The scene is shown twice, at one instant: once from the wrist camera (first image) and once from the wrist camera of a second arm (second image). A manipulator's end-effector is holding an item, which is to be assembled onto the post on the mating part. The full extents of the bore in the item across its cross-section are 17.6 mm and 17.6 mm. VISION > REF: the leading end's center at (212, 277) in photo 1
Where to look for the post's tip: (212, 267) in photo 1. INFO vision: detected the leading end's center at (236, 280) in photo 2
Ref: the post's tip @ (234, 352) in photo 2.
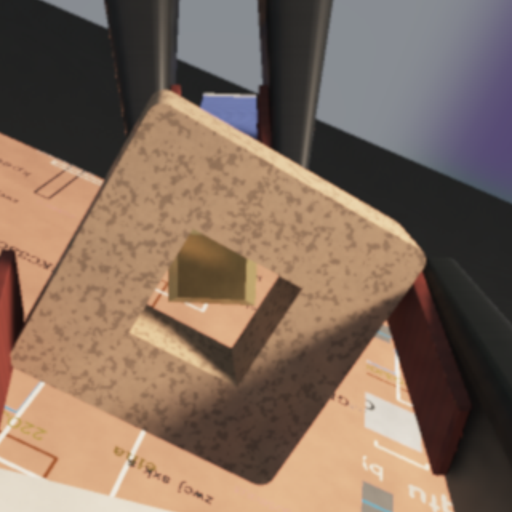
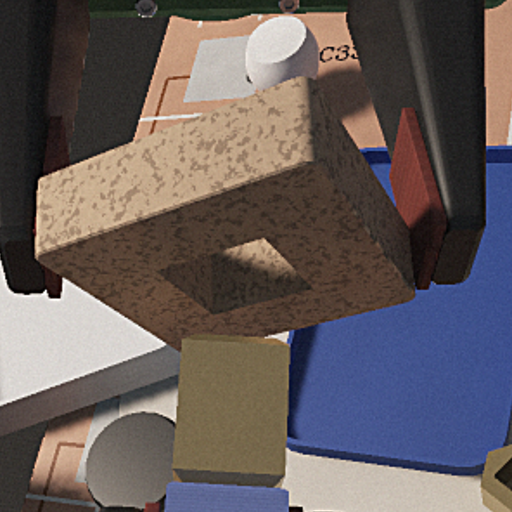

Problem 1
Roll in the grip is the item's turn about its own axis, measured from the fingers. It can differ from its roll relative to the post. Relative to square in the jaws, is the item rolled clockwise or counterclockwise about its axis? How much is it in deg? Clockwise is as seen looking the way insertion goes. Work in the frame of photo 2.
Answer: clockwise, 29°
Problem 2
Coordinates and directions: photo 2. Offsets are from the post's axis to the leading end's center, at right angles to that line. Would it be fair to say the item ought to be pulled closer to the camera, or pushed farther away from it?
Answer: pushed
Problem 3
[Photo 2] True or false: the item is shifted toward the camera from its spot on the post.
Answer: True
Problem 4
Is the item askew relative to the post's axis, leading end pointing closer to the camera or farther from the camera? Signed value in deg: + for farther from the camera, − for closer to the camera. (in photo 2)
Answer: +1
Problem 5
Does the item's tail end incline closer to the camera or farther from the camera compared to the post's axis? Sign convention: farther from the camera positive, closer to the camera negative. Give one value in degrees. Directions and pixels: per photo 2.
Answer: -1
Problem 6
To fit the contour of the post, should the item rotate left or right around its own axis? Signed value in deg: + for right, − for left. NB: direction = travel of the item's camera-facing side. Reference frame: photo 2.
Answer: +29
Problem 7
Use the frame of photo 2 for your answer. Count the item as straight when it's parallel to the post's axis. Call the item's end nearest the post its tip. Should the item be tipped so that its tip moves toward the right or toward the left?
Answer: Its tip should move toward the left.
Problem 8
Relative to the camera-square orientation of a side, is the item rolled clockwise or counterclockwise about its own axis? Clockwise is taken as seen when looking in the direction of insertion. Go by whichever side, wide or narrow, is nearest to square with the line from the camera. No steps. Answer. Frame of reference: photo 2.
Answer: clockwise
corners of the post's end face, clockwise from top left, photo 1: (178, 233), (247, 236), (245, 300), (177, 297)
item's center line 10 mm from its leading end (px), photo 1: (215, 304)
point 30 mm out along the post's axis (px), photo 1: (202, 352)
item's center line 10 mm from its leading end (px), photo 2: (234, 221)
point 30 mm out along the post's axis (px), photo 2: (244, 179)
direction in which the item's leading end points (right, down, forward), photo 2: [0.02, 0.96, -0.29]
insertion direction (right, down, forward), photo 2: [-0.06, 0.95, -0.30]
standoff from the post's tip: 11 mm
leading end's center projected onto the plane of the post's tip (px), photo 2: (232, 344)
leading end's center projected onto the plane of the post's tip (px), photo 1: (214, 252)
